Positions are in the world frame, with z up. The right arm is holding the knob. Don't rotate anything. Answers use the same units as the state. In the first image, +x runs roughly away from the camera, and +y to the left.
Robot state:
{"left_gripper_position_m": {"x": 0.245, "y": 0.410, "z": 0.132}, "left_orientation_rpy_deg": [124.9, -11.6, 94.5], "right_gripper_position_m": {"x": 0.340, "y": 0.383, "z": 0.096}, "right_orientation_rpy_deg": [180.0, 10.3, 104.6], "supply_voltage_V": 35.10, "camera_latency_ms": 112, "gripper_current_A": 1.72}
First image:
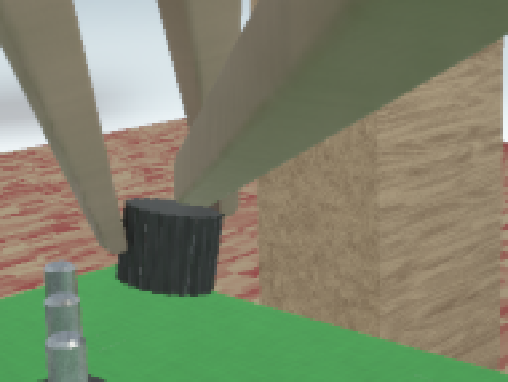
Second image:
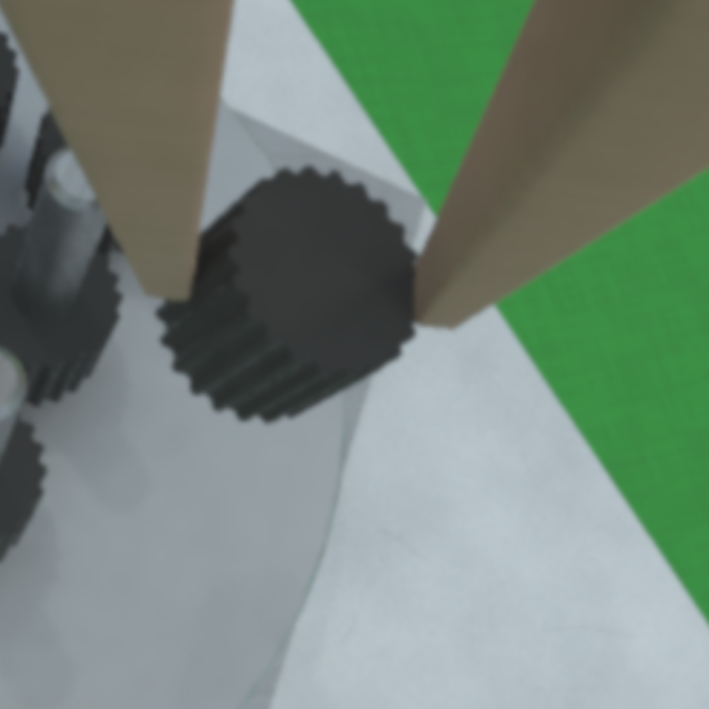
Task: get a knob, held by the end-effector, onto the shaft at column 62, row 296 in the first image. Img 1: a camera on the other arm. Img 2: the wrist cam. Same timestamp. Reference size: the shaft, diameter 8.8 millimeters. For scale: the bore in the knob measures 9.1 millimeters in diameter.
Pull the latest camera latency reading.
112 ms
